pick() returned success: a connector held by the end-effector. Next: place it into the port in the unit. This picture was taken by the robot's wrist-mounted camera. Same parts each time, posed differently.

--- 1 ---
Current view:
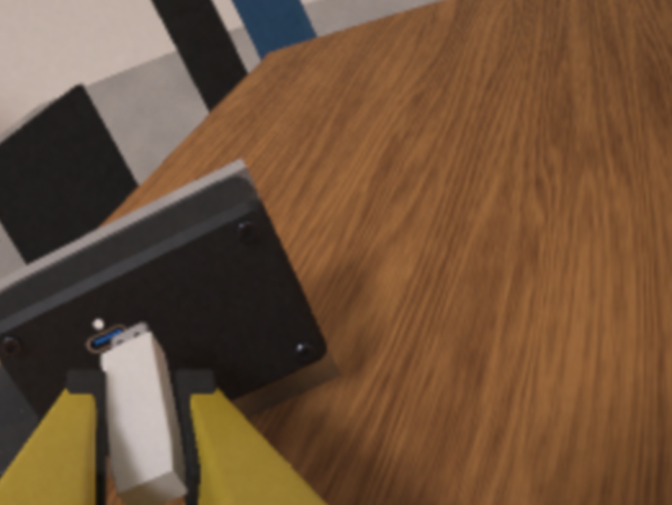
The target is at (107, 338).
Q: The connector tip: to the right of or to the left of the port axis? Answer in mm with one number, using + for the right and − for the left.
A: 5
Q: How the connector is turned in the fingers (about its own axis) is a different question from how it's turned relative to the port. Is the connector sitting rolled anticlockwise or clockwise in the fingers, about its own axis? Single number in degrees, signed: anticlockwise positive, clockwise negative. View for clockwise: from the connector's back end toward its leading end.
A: 29
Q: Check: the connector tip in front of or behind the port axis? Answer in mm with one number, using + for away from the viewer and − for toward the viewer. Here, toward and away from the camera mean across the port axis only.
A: -9

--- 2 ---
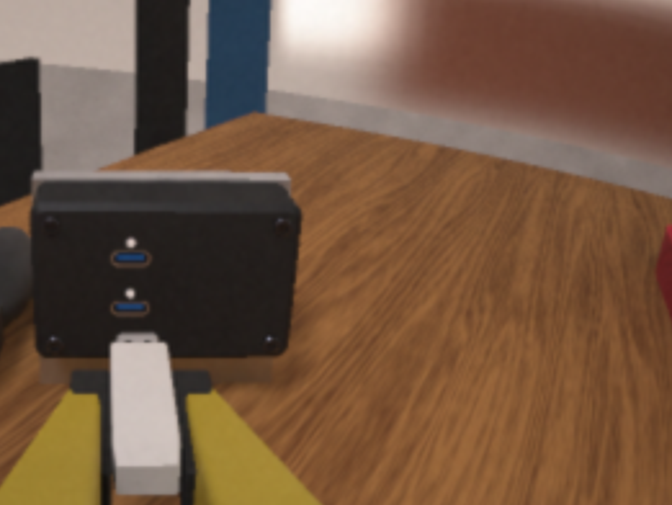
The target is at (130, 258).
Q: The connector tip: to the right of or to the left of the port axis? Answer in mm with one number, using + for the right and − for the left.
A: 0
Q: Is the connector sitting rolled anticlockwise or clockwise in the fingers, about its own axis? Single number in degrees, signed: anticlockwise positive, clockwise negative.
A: 0
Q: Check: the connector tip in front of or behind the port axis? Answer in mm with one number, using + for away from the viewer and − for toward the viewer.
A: 0

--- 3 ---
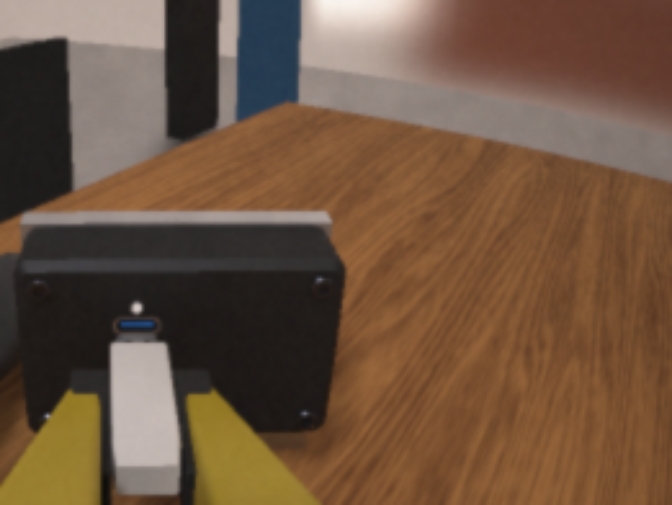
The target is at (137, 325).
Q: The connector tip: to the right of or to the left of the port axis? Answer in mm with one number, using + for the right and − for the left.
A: 0
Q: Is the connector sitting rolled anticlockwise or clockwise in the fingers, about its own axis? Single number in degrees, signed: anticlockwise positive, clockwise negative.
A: 0
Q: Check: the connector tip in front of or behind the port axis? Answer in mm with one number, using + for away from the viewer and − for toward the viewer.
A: 0

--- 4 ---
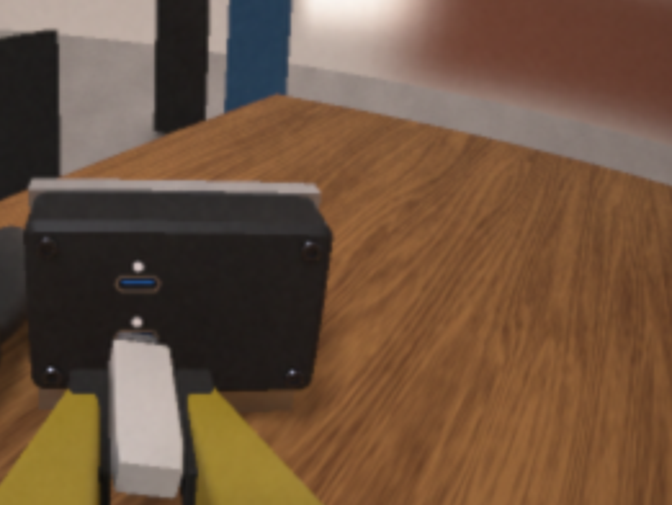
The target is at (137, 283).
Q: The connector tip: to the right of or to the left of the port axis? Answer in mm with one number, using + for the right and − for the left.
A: 0
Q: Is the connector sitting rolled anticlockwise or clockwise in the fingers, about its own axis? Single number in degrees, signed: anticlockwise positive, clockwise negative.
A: -9
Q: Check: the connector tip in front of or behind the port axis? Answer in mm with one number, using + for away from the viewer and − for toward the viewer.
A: 3

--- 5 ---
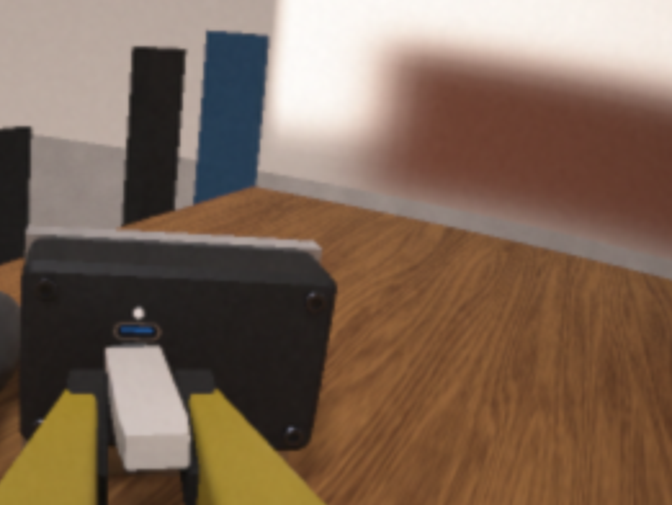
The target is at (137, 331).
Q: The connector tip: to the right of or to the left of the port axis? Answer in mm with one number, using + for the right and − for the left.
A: -2
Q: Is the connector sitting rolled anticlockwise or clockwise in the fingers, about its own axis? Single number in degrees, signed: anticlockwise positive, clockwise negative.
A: 0

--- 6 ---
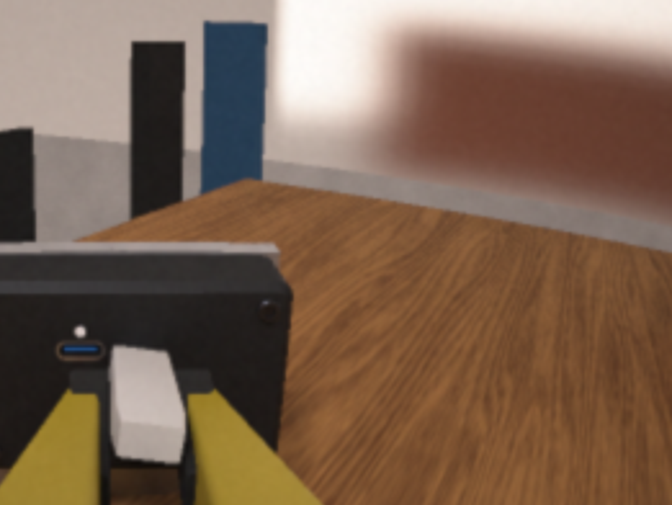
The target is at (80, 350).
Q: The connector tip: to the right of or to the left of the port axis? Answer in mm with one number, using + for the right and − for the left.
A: 11
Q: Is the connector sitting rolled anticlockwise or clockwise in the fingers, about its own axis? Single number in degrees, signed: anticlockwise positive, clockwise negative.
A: -8
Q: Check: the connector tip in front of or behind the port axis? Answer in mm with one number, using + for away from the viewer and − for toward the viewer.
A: 1

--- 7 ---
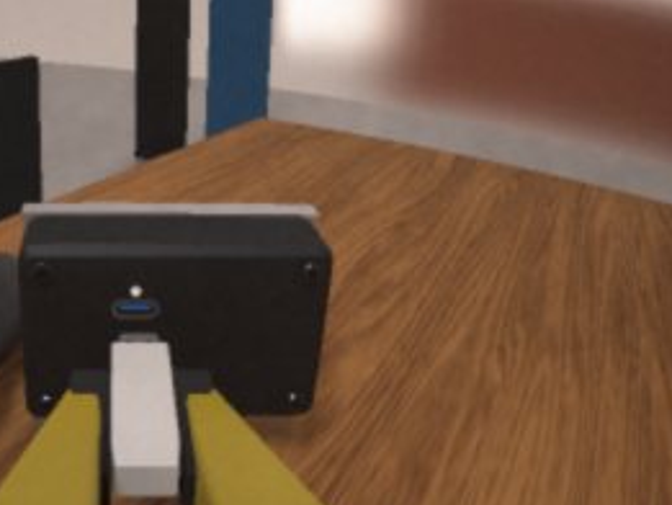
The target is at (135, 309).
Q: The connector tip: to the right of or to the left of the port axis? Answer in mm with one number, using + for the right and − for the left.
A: 0
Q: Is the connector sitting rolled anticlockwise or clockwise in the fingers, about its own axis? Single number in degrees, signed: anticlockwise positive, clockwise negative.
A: 0
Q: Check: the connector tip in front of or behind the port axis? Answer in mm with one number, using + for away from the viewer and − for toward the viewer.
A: 0

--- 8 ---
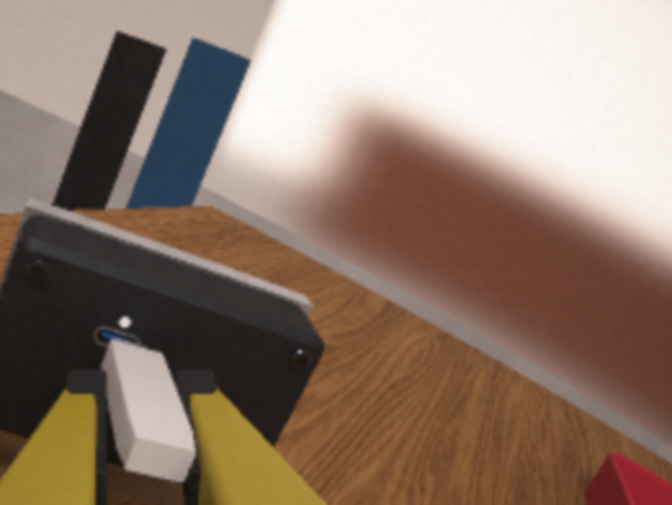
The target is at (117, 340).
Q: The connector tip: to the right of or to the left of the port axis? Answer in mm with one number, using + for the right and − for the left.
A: 2
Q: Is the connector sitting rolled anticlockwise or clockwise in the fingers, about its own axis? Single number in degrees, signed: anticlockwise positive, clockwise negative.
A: -18
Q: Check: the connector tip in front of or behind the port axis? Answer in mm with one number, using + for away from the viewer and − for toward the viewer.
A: 1
